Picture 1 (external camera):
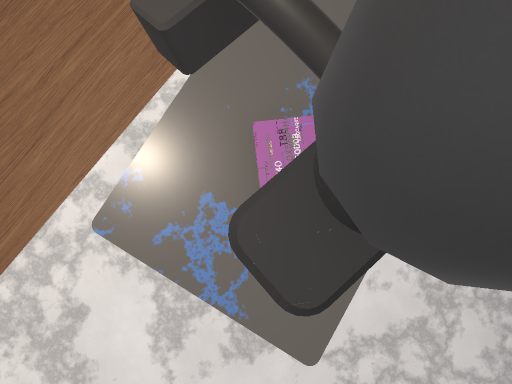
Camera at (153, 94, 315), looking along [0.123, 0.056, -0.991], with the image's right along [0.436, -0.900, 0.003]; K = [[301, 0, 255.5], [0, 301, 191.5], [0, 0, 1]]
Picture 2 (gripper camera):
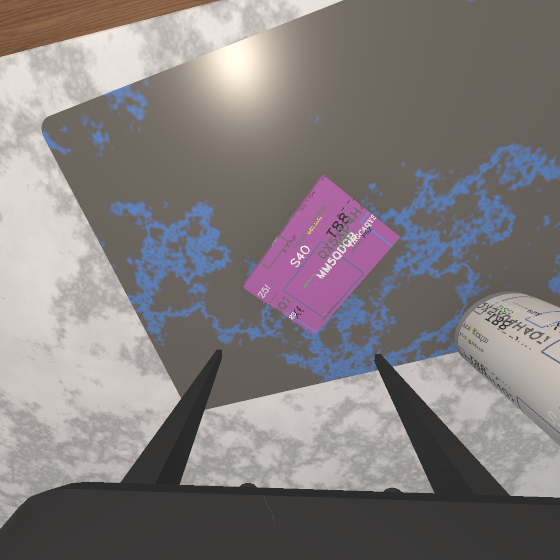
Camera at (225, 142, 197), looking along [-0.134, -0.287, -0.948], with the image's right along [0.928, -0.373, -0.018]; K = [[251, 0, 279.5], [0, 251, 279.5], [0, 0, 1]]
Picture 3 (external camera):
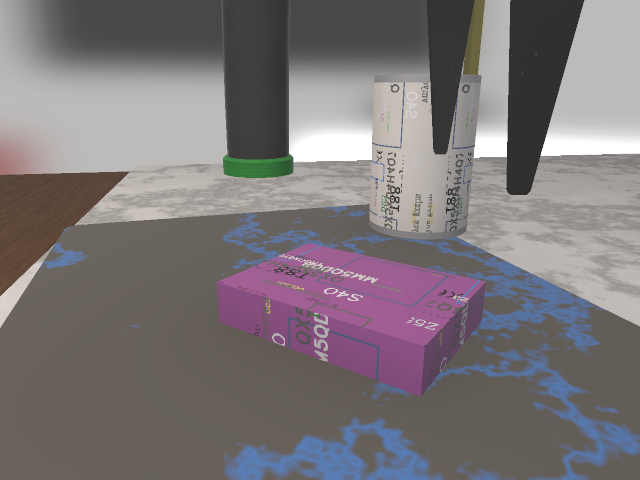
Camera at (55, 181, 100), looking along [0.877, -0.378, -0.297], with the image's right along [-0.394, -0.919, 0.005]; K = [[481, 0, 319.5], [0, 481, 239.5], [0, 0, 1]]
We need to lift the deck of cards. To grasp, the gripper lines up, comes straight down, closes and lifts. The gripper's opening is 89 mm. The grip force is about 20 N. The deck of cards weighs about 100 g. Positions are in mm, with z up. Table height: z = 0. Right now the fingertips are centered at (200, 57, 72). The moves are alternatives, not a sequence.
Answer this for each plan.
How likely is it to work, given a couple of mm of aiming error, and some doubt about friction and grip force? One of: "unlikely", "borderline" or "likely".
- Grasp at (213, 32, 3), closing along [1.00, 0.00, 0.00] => unlikely
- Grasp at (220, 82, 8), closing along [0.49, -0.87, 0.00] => likely
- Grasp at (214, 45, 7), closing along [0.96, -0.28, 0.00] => unlikely
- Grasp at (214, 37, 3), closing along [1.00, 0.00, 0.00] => unlikely
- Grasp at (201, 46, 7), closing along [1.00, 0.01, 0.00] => unlikely
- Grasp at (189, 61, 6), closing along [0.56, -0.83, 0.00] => borderline
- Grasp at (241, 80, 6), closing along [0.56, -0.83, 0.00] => unlikely
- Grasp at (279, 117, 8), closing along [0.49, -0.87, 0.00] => unlikely
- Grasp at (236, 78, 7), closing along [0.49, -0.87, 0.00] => unlikely
